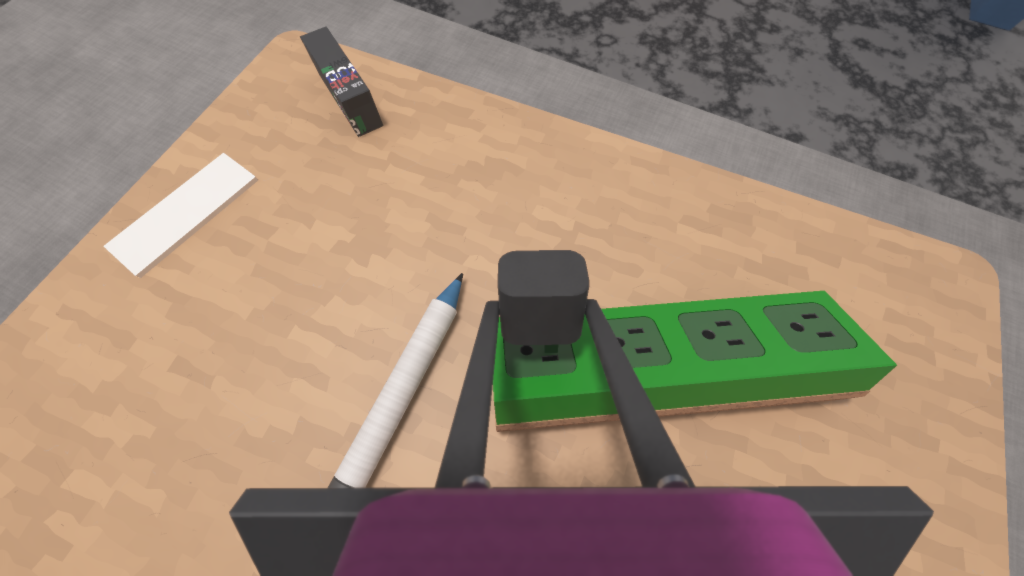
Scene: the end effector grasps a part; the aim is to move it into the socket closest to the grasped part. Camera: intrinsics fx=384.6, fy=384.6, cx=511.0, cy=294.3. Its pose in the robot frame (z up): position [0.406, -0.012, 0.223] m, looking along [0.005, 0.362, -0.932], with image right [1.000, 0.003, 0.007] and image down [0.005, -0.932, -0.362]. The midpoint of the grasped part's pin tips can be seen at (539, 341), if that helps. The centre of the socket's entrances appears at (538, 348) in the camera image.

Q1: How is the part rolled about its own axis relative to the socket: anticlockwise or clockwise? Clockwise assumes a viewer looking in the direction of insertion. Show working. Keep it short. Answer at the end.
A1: Across its tip, its midline runs from (522, 341) to (556, 341)
Matched to the socket, that would run from (523, 343) to (556, 340)
So it's rolled about 5° clockwise
=> clockwise
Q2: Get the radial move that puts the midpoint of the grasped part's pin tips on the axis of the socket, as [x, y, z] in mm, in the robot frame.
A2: [-0.5, 1.1, -0.5]
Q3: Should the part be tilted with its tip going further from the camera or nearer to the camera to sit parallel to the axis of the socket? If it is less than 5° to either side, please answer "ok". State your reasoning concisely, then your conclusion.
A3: Tip at (539, 341)
30 mm back along its center line: (541, 300)
If it were straight, that would be at (541, 298)
The difference has a component of 1.7 px nearer to the camera
At about 1.61 px/mm, that's 1.7 / 1.61 = 1.1 mm
Its rear end leans asin(1.1 / 30) = 2° that way, so its tip points further from the camera
=> ok
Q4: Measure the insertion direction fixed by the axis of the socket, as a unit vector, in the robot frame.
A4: [0.04, -0.42, -0.91]
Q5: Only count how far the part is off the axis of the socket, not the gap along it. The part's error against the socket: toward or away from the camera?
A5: Toward
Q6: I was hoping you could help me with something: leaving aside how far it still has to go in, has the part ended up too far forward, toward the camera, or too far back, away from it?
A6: forward
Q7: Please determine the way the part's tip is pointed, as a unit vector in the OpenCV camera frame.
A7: [0.03, 0.69, 0.72]
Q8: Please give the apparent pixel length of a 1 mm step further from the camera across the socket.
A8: 1.6
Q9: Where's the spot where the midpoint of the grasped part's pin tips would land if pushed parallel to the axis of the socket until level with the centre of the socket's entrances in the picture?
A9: (539, 350)
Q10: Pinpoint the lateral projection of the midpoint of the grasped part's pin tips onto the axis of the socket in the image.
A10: (538, 339)
